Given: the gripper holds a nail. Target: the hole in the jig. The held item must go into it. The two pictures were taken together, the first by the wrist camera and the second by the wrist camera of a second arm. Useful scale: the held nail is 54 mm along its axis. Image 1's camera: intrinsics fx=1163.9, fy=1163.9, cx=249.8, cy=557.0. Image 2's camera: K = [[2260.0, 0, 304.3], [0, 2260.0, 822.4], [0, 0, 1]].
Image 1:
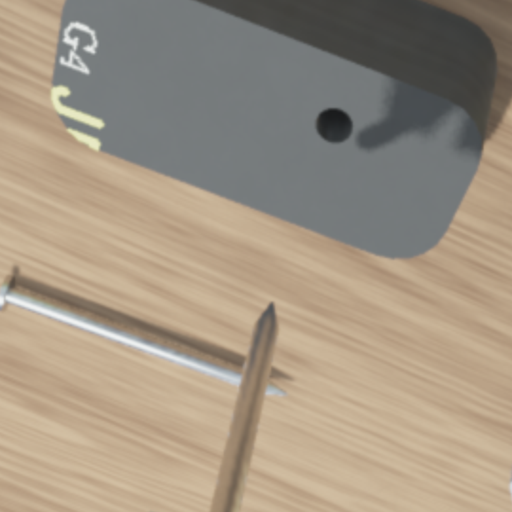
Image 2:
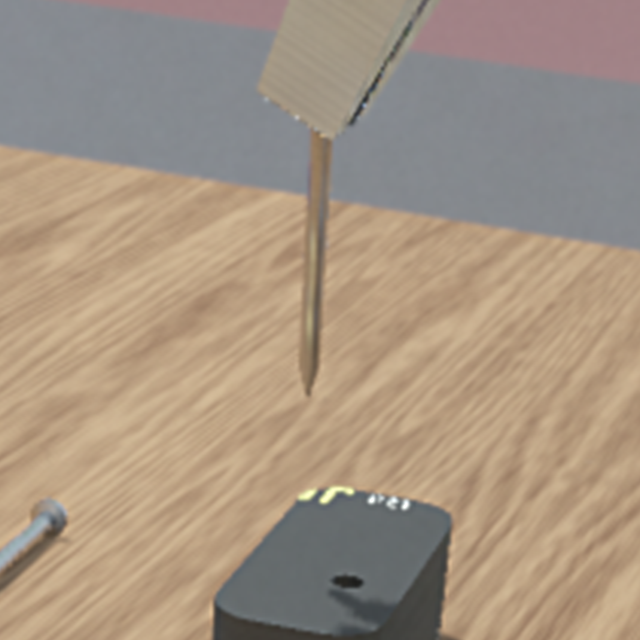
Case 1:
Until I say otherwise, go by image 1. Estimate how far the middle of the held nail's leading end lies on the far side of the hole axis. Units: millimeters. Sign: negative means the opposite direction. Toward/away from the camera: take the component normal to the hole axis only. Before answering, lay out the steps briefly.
Image 1: leading end at (272, 302), hole at (334, 125)
Image 2: leading end at (307, 397), hole at (347, 581)
Let g be the gap along the axis, d the offset away from image 1's camera, and s the offset to the right in image 1
s ≈ -0.3 mm
In image 1 it looks 21.0 mm out along the axis: 0.52 g + 0.85 d = 21.0
In image 2 it looks 25.4 mm out along the axis: 0.92 g + 0.08 d - 0.38 s = 25.4
Solving: g = 26.8 mm, d = 8.3 mm
Final answer: +8.3

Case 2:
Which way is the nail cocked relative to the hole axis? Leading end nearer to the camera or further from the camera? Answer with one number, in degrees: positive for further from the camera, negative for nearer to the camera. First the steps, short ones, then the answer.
If it were straight, the nail would be seen about 40° from end-on
It's seen about 41° from end-on
Its rear end leans 41 - 40 = 1° further from the camera, so its leading end points nearer to the camera
Final answer: -1

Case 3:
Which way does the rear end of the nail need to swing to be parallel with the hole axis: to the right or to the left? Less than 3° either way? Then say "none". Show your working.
Leading end at (272, 302)
30 mm back along its center line: (229, 490)
If it were straight, that would be at (211, 483)
The difference has a component of 19.3 px to the right
At about 9.65 px/mm, that's 19.3 / 9.65 = 2.0 mm
Its rear end leans asin(2.0 / 30) = 4° that way, so its leading end points to the left
Final answer: left
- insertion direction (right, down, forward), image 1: [0.22, -0.76, 0.61]
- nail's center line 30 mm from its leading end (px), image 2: (318, 187)
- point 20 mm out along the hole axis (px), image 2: (359, 452)
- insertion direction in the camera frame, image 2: [-0.07, 0.87, 0.49]
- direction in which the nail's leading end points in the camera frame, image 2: [-0.05, 0.84, 0.54]
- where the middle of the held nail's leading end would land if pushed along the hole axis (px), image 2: (294, 571)
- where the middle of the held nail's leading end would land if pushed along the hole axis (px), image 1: (314, 177)
